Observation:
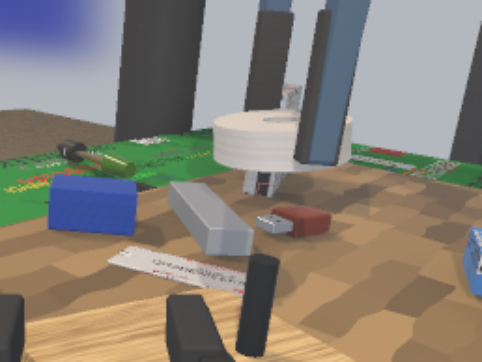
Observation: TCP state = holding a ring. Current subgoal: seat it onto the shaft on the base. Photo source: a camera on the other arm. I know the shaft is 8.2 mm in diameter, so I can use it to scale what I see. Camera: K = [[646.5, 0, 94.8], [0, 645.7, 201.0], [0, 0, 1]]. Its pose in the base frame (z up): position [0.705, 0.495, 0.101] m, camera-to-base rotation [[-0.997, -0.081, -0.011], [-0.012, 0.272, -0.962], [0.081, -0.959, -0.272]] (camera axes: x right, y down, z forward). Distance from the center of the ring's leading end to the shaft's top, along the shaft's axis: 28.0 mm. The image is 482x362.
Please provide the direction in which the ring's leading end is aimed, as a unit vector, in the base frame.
[-0.15, -0.01, -0.99]
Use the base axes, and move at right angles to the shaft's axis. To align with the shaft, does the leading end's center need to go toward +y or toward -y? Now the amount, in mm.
0.0 mm
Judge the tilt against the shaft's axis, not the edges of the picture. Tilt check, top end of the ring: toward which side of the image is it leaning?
Left
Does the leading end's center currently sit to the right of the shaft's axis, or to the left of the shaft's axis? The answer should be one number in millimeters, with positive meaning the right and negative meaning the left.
-0.2
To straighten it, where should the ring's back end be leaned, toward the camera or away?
It should be leaned away from the camera.
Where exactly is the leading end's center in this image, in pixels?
(280, 157)
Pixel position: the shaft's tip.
(264, 259)
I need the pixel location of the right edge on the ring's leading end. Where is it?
(350, 157)
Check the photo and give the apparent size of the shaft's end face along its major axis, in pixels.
31 px
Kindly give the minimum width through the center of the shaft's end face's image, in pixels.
10 px
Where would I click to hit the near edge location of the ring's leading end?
(278, 173)
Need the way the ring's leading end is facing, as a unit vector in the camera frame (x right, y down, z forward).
[0.06, 0.96, 0.28]
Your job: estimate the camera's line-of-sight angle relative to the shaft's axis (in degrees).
71°
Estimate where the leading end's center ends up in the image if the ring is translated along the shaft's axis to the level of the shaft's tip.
(263, 259)
